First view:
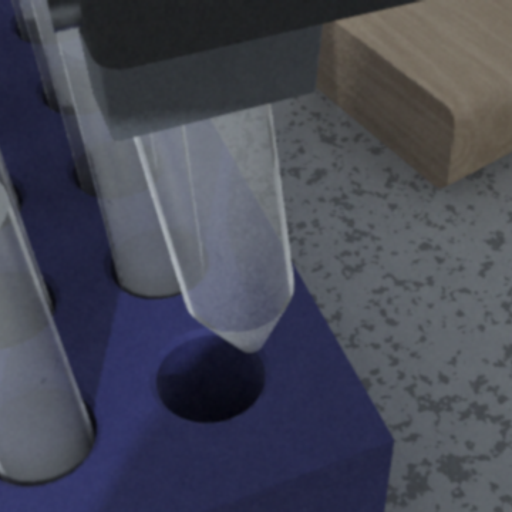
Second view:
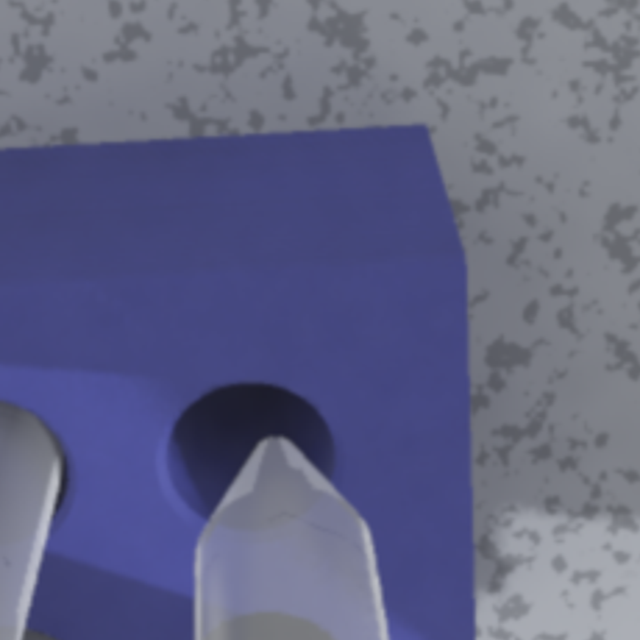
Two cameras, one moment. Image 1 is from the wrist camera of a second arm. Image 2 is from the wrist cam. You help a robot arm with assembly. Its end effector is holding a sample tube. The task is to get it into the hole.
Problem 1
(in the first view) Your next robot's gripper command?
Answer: Swing the sample tube's tail end 4° to the right and 4° further from the camera, pivoting on its tip. Move the sample tube 6 mm to the left and 1 mm further from the camera. Then push it straight in.
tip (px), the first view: (250, 342)
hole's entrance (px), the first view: (210, 374)
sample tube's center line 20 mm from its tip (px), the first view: (231, 251)
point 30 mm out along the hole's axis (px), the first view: (187, 227)
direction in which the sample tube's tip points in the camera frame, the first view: [0.05, 0.55, 0.83]
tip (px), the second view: (275, 454)
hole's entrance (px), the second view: (250, 462)
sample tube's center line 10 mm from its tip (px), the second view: (282, 532)
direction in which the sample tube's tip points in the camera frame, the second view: [-0.08, -0.35, 0.93]
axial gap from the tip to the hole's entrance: 8 mm
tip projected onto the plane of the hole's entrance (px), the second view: (274, 406)
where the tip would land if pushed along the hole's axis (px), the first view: (253, 374)
